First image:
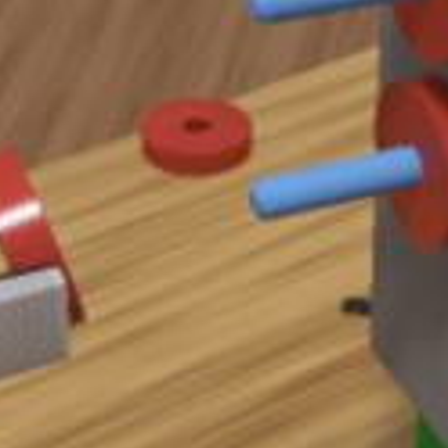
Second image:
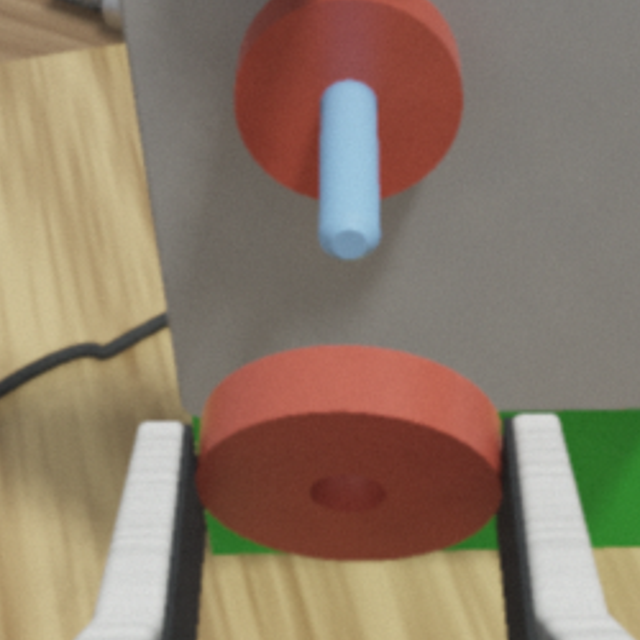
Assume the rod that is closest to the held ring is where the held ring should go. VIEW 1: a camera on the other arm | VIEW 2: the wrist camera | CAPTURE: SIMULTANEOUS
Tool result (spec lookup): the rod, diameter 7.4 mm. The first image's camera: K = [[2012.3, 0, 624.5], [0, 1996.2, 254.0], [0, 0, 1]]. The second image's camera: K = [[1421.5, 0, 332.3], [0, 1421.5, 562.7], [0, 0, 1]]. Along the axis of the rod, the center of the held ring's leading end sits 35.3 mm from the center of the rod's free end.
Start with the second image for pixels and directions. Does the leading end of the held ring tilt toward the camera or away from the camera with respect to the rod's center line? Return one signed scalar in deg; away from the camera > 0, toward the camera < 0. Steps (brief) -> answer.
If it were straight, the held ring would be seen about 44° from end-on
It's seen about 58° from end-on
Its rear end leans 58 - 44 = 14° away from the camera, so its leading end points toward the camera
Answer: -14

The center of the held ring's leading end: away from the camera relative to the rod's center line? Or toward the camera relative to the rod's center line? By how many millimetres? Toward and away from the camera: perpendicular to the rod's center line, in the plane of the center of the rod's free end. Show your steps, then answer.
The second image: leading end at [351, 430], rod at [349, 244]
The first image: leading end at [48, 234], rod at [253, 202]
Let g be the gap along the axis, d the offset away from the second image's camera, and s the offset to the right in the second image
s ≈ 0.1 mm
In the second image it looks 18.9 mm out along the axis: 0.6 g + 0.8 d = 18.9
In the first image it looks 32.9 mm out along the axis: 0.95 g + 0.19 d - 0.26 s = 32.9
Solving: g = 35.2 mm, d = -2.8 mm
Answer: 2.8 mm toward
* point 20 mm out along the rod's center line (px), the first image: [140, 228]
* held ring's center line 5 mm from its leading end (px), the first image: [18, 246]
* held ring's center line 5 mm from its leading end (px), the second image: [349, 472]
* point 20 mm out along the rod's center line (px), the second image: [350, 353]
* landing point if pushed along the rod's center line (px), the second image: [349, 224]
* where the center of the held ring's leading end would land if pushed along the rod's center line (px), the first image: [253, 188]

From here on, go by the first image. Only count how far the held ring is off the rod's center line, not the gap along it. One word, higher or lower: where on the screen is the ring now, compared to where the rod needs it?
higher
